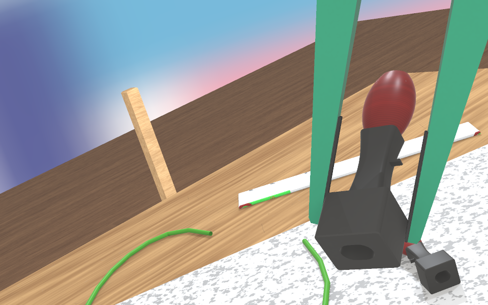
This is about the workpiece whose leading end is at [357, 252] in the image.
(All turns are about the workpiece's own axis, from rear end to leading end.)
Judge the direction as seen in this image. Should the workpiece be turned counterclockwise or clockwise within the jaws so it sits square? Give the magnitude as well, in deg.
27.6° clockwise

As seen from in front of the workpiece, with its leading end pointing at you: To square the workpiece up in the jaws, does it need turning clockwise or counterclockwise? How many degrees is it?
27.6° clockwise
